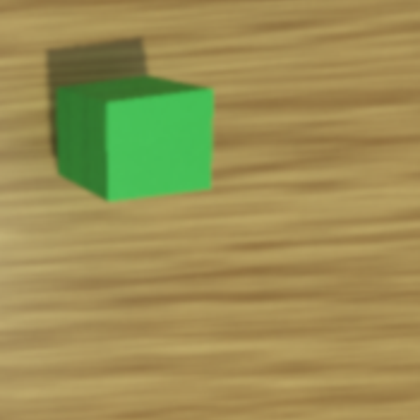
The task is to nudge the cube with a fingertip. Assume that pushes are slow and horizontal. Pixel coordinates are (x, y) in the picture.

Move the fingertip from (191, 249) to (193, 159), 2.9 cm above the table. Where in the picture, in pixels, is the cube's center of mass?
(129, 135)

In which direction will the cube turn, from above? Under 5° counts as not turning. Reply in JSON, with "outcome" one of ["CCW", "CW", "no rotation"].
{"outcome": "CCW"}
